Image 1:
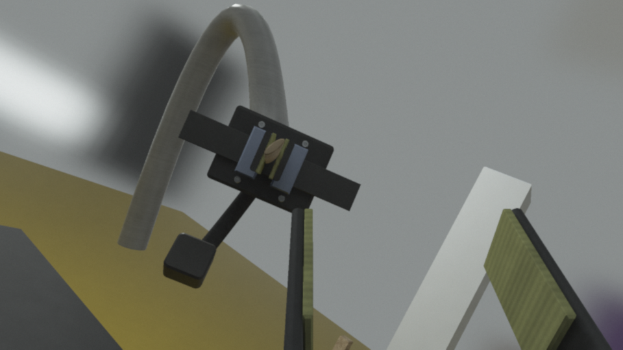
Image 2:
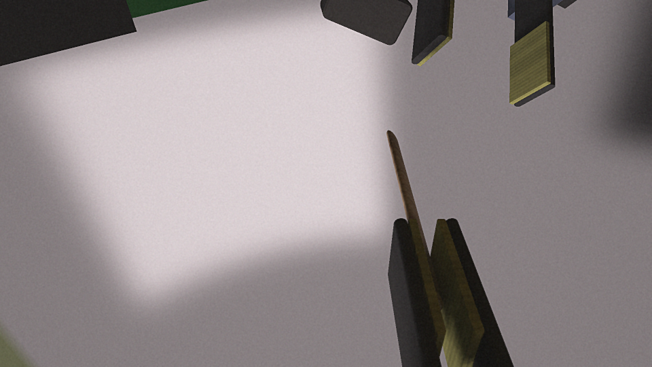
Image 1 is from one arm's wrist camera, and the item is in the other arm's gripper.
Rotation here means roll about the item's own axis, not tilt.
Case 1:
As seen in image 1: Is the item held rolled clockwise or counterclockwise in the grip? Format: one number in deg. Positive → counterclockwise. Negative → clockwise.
-29
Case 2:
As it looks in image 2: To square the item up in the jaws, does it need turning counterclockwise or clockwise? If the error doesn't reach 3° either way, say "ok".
Clockwise
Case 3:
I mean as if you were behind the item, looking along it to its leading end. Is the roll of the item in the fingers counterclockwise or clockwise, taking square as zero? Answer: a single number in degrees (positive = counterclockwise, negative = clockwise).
29
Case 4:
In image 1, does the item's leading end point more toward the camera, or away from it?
Toward
